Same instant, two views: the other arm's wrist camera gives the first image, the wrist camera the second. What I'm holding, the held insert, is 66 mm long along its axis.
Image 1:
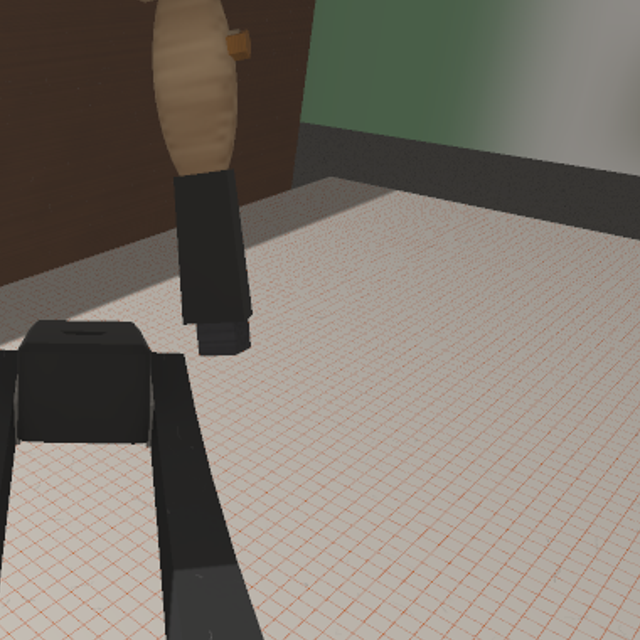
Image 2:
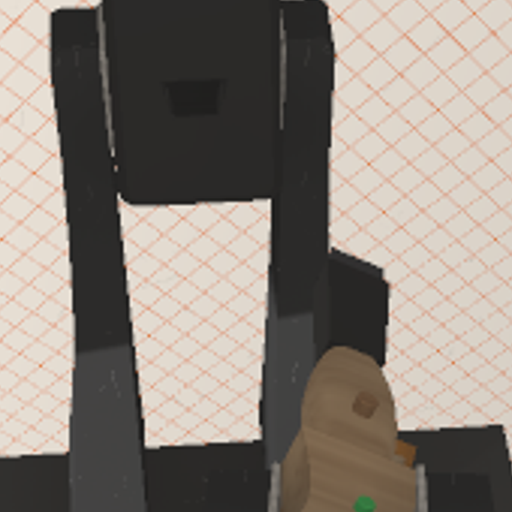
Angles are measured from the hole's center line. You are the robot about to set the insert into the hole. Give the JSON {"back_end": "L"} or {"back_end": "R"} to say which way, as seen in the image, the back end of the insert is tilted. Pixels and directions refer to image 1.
{"back_end": "L"}
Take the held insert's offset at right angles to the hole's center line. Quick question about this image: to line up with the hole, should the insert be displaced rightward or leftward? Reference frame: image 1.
It should be displaced leftward.
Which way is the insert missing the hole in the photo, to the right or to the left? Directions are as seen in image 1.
It's missing it to the right.
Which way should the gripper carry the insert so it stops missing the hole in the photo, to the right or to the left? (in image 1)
It should carry it to the left.
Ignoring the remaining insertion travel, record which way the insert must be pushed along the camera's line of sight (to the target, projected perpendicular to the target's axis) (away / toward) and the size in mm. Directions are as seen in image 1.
Away, 22 mm
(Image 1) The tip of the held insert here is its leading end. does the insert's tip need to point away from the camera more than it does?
no
